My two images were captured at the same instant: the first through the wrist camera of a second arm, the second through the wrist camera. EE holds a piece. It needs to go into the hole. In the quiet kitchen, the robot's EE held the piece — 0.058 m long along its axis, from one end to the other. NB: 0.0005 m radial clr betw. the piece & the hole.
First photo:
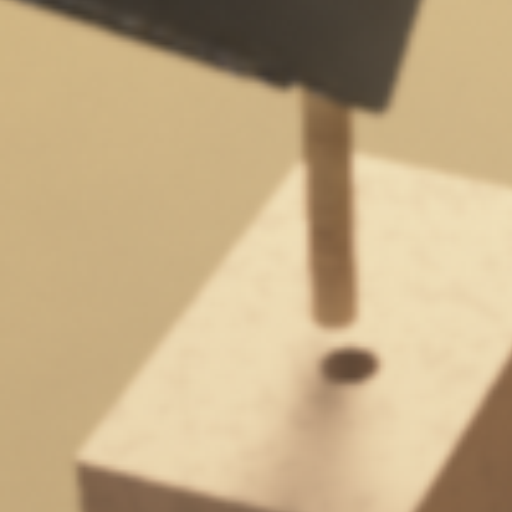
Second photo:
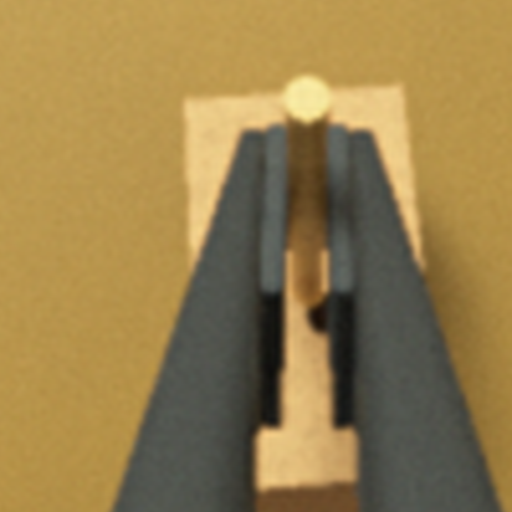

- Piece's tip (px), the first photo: (334, 315)
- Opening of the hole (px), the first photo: (349, 365)
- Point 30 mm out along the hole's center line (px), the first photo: (338, 62)
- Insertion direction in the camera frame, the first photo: [-0.01, 0.80, 0.60]
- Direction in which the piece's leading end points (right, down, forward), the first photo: [-0.01, 0.80, 0.60]
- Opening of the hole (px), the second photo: (327, 314)
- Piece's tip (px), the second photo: (307, 289)
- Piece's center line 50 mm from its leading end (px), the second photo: (307, 130)
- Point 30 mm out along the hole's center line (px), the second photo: (329, 232)
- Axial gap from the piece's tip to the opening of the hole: 3.0 mm
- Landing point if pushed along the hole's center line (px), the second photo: (307, 297)
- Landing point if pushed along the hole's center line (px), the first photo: (335, 344)

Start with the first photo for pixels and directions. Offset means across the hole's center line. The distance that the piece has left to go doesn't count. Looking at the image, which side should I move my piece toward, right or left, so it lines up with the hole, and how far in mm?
Right, 1.1 mm

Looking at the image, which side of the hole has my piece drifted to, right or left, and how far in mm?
Left, 1.1 mm

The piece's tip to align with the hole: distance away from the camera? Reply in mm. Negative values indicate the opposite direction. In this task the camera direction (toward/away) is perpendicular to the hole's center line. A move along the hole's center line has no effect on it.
-2.9

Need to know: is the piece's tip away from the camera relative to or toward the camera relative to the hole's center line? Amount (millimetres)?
Away, 2.9 mm

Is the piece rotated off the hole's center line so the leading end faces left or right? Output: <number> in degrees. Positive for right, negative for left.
0

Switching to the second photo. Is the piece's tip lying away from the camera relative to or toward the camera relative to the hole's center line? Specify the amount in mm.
Away, 2.0 mm

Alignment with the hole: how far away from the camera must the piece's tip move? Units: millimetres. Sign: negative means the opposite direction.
-2.0
